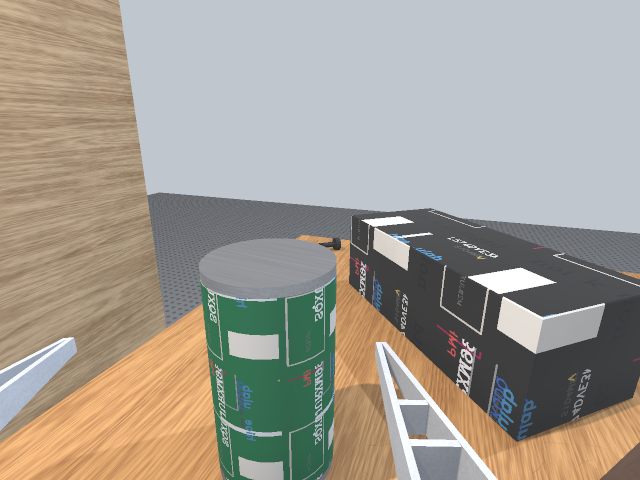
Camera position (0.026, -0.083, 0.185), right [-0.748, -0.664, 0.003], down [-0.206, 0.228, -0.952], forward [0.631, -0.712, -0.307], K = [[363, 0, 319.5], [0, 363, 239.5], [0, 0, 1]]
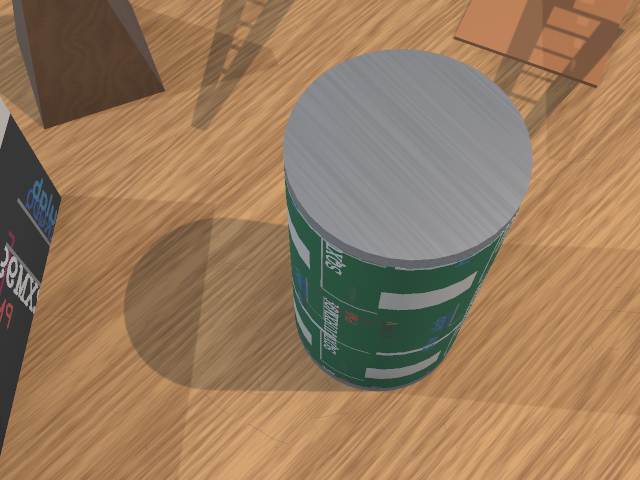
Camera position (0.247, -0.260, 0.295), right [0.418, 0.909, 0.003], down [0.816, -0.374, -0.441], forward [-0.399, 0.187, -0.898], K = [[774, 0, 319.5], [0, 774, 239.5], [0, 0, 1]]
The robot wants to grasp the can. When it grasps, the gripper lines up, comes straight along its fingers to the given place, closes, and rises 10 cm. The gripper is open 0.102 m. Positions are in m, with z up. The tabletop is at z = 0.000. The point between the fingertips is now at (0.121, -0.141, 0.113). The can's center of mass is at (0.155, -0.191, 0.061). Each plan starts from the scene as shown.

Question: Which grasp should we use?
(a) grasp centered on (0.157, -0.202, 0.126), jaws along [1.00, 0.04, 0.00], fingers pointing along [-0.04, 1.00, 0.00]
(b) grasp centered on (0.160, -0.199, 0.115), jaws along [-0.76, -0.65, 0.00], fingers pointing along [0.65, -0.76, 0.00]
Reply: (b)
